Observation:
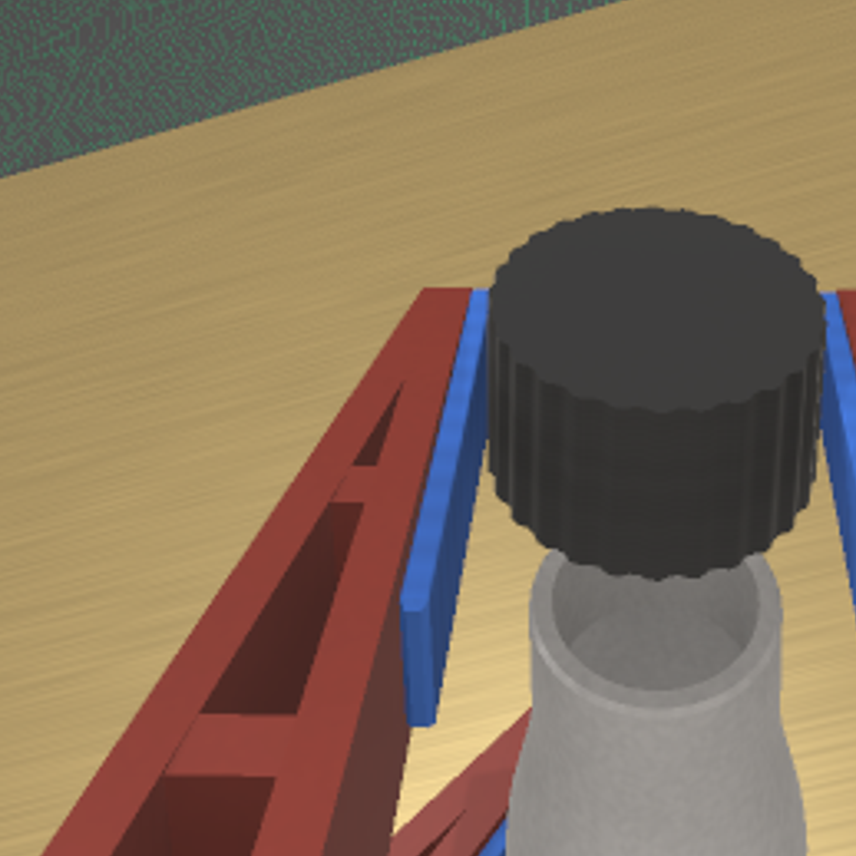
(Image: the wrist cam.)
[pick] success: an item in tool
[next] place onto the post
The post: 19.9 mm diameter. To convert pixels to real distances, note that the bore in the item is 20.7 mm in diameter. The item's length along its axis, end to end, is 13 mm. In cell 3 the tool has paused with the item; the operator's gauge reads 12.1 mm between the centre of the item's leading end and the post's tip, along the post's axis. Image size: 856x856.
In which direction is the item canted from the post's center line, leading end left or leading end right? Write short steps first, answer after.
Leading end at x=651, y=445
10 mm back along its center line: x=655, y=332
If it were straight, that would be at x=650, y=333
The difference has a component of 4.9 px right
At about 13.14 px/mm, that's 4.9 / 13.14 = 0.4 mm
Its tail end leans asin(0.4 / 10) = 2° that way, so its leading end points left
Answer: Left

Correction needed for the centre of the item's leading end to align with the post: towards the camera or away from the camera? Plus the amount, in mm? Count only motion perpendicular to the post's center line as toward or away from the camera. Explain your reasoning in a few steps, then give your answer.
Leading end at x=651, y=445, post at x=655, y=596
Gap along the axis ≈ 12.1 mm
Pushed straight on, it lands at x=651, y=575
Its miss has a component of 21.0 px away from the camera
Scale that way ≈ 10.47 px/mm
Offset = 21.0 / 10.47 = 2.0 mm
Answer: 2.0 mm towards
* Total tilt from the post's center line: 2°
